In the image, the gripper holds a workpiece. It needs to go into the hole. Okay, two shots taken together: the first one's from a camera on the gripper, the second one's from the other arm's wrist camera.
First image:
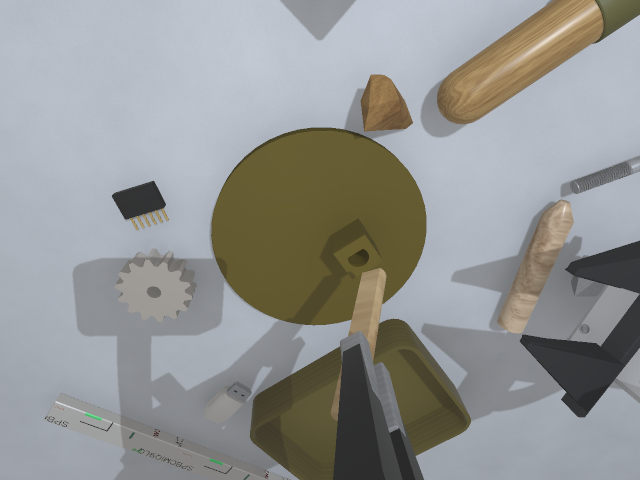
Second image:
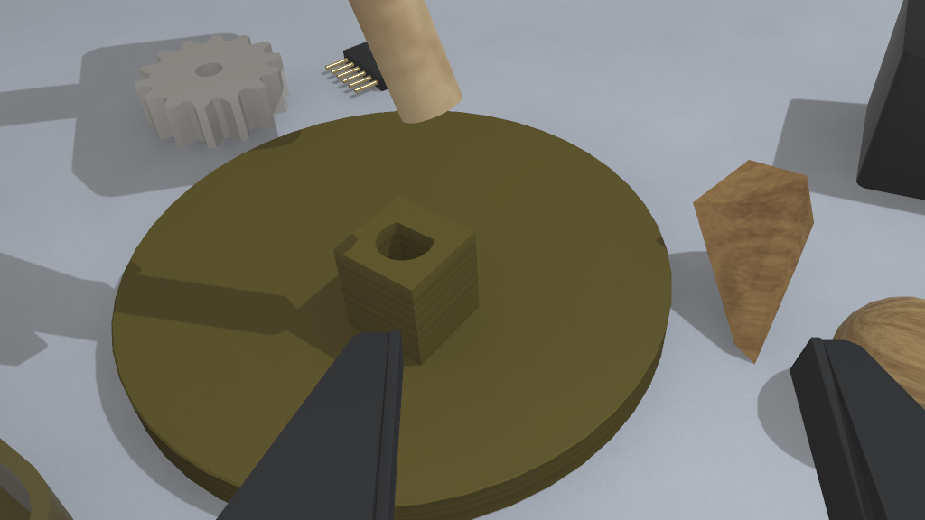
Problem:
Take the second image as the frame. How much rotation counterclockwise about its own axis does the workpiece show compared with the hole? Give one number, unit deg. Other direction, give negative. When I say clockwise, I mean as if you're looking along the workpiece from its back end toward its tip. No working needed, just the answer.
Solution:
-2

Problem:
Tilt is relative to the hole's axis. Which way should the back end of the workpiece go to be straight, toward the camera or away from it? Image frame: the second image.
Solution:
Toward the camera, by 15°.

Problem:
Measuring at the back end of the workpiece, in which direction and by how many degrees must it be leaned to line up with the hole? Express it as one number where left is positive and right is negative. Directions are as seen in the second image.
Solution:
-17°
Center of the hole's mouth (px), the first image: (358, 257)
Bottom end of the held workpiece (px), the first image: (374, 275)
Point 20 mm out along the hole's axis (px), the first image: (365, 278)
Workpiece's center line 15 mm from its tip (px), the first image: (369, 300)
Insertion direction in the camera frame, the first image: [-0.08, -0.45, 0.89]
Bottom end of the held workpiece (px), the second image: (432, 107)
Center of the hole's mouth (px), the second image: (404, 240)
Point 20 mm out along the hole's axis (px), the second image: (393, 151)
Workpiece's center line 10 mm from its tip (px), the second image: (407, 49)
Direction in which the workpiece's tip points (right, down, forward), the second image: [0.36, 0.81, 0.47]
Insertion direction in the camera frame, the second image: [0.05, 0.73, 0.68]
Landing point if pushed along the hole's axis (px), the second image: (443, 237)
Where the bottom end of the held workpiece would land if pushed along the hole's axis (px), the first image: (363, 245)
